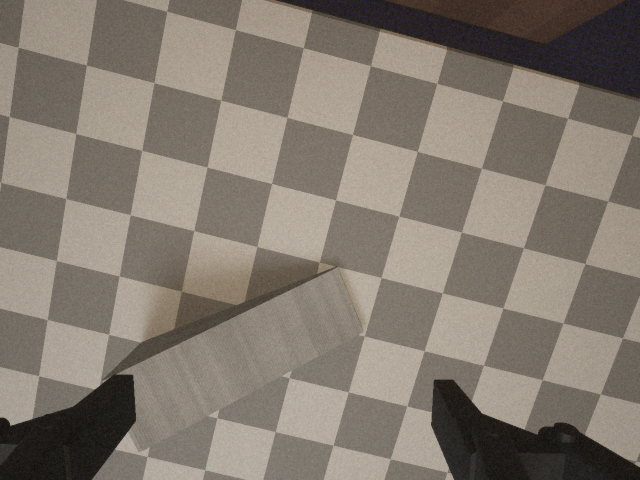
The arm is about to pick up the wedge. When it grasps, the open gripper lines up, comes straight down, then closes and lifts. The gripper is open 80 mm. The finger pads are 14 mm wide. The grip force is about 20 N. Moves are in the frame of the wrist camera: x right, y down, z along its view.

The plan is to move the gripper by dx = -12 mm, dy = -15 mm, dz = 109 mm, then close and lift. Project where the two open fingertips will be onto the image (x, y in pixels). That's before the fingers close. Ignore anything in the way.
[200, 292] and [354, 294]

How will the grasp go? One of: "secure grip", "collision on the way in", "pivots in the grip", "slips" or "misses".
slips
